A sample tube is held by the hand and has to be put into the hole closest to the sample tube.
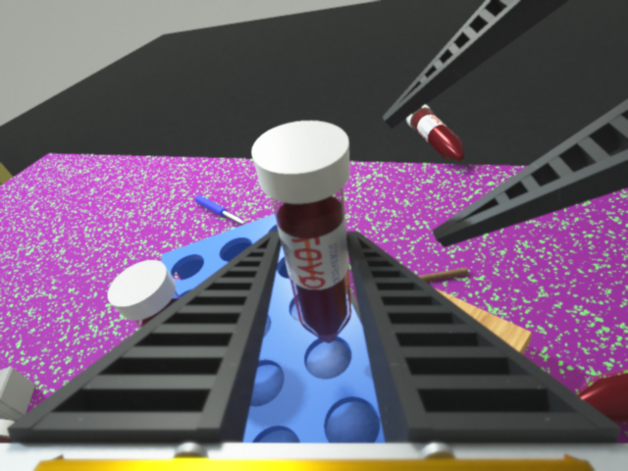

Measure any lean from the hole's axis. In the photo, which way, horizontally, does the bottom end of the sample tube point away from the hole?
Left

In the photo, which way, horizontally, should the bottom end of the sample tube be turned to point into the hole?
Right

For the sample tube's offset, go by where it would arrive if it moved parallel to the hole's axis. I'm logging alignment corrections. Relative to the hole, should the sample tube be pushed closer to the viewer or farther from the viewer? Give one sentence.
It should be pushed farther from the viewer.

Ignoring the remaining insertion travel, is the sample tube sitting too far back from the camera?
No.

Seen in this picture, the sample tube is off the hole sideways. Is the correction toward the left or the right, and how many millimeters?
Toward the left, 4.2 mm

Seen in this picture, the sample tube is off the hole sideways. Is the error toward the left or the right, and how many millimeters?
Toward the right, 4.2 mm

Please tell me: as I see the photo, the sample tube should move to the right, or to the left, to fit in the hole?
To the left

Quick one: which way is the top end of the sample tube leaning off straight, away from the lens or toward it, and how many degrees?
Toward the lens, 4.5°

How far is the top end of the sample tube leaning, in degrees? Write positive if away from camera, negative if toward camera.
-4.5°

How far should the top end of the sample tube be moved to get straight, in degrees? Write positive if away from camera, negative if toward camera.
+4.5°
